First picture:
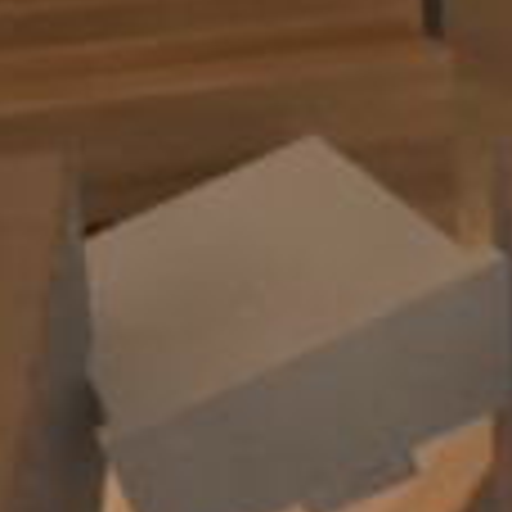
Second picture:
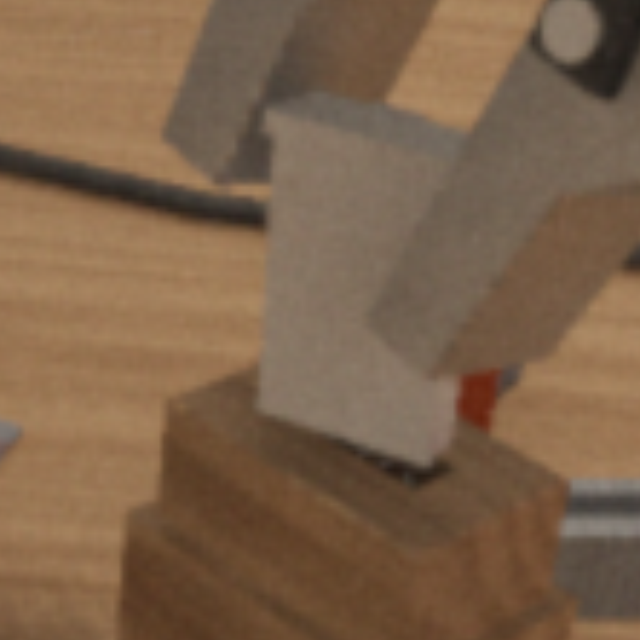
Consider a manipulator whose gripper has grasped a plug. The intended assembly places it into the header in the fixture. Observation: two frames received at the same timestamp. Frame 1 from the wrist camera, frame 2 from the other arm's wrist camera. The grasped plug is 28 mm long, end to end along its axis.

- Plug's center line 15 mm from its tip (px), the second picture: (368, 268)
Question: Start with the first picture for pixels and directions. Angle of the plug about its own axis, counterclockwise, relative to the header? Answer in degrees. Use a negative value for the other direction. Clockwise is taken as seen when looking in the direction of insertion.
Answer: 18
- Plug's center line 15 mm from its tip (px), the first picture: (258, 322)
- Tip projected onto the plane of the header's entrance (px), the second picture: (351, 443)
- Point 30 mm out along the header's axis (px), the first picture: (348, 500)
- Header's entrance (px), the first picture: (188, 264)
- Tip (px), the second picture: (354, 426)
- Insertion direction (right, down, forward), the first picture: [-0.18, -0.26, 0.95]
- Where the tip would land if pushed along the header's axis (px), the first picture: (185, 232)
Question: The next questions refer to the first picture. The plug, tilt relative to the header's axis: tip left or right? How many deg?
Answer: 1° right
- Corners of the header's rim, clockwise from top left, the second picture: (276, 406), (321, 387), (458, 468), (413, 490)
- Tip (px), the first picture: (191, 241)
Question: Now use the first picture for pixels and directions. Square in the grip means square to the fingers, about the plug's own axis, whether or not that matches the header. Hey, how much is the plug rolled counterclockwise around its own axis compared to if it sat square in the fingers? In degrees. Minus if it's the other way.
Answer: 20
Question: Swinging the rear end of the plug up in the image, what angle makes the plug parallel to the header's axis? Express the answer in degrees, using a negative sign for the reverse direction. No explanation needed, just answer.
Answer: -3
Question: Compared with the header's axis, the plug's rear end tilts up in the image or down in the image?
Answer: Up
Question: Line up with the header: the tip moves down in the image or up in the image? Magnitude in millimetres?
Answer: 1.8 mm down
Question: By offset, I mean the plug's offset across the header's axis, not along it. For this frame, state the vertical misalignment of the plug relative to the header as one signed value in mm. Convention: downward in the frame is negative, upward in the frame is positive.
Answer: +1.8 mm
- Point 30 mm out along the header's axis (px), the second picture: (408, 105)
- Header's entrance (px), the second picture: (366, 436)
